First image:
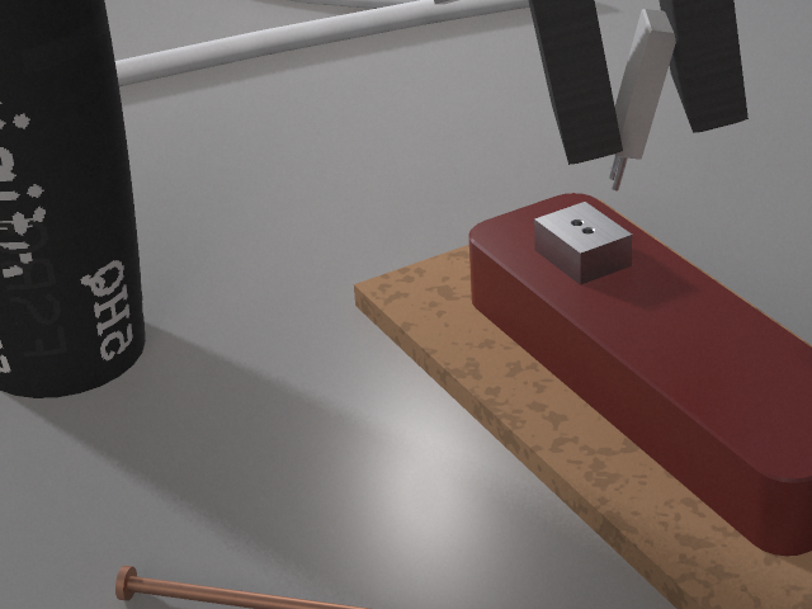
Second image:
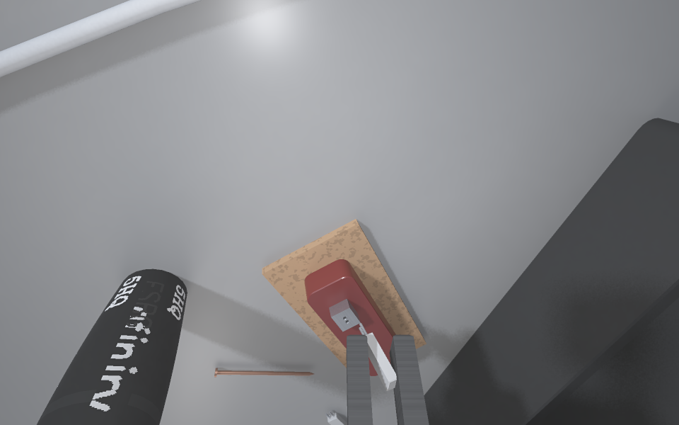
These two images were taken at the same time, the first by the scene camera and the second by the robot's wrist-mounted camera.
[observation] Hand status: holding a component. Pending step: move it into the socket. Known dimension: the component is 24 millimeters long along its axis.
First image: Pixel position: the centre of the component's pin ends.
(613, 183)

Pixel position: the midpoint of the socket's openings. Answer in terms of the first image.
(582, 226)

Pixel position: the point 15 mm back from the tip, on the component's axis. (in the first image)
(641, 85)

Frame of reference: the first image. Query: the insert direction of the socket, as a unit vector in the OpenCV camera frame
[0.06, 0.84, 0.54]

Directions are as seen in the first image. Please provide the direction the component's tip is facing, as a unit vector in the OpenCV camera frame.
[-0.16, 0.78, 0.60]

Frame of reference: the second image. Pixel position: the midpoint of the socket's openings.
(346, 320)

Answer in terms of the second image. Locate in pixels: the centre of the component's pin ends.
(360, 325)

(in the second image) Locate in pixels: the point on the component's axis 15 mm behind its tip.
(379, 360)

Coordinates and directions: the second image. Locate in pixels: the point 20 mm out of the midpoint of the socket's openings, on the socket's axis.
(358, 365)

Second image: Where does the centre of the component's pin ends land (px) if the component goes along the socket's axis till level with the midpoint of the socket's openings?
(356, 315)

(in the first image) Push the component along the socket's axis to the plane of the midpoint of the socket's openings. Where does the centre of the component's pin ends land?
(613, 217)

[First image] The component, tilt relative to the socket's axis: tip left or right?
left

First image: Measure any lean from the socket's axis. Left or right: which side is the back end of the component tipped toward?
Right

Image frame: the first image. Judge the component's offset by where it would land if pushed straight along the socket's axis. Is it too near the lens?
No

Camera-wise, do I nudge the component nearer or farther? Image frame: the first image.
nearer

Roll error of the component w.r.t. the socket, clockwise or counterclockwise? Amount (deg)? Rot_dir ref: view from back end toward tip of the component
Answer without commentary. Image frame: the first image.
26.7° clockwise

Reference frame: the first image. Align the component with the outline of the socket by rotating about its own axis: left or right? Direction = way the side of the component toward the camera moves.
right

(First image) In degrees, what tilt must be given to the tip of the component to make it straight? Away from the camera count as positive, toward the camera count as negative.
-3.5°

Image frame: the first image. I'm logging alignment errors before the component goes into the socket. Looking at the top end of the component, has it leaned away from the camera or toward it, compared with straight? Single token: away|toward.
toward

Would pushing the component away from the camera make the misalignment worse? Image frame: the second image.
No

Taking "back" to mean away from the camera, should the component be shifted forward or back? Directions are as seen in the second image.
back
